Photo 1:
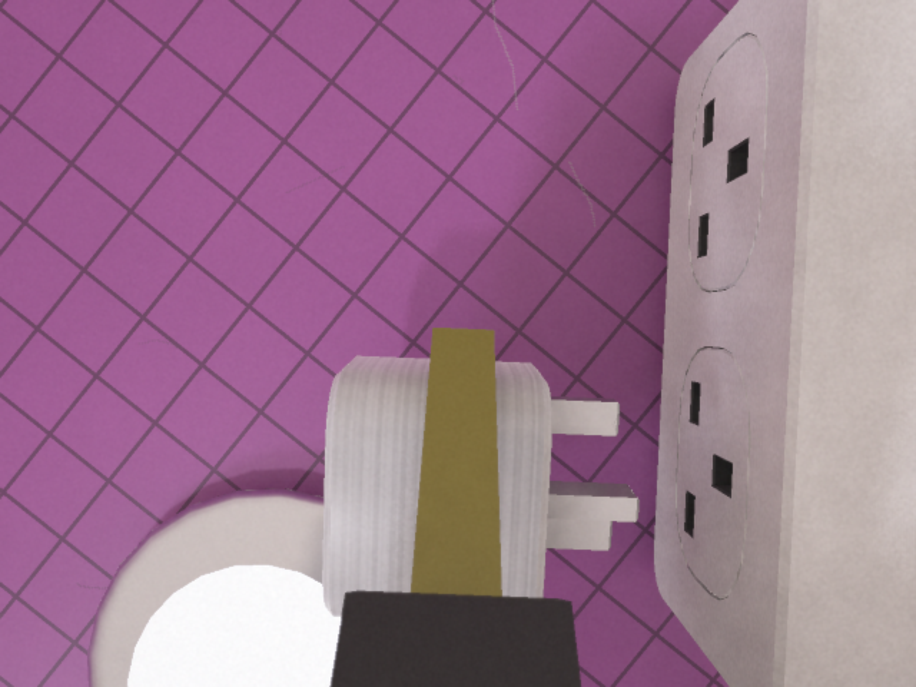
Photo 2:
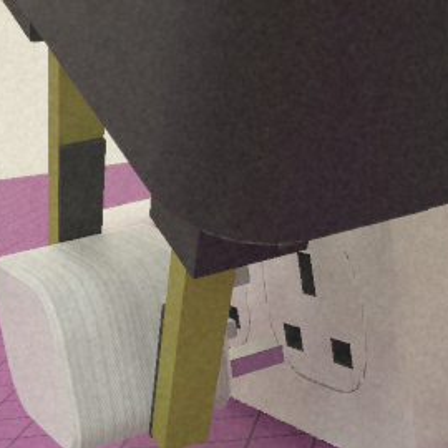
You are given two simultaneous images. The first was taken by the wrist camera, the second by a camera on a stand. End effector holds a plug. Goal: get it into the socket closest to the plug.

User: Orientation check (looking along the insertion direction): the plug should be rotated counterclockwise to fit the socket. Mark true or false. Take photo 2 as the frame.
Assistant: True
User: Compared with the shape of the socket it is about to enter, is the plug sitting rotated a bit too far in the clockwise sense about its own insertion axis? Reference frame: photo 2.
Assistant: Yes
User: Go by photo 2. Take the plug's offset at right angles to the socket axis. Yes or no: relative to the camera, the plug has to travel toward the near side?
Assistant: No
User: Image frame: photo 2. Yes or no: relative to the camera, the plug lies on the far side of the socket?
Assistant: No
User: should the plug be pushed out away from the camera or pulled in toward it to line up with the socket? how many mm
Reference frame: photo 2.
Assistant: pushed out away from the camera, 5.0 mm
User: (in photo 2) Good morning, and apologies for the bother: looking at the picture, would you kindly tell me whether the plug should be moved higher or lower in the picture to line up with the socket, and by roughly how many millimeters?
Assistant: Lower, by 5.8 mm
